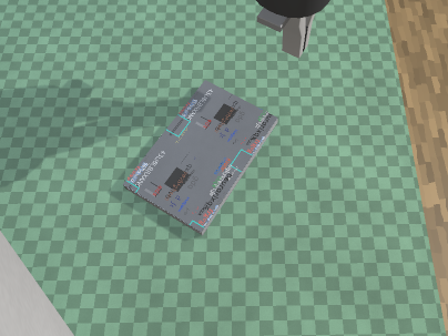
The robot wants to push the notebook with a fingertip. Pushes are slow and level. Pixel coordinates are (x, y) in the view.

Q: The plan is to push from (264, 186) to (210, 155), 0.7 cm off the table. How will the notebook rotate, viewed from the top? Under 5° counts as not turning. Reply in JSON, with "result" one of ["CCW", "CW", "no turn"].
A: {"result": "no turn"}
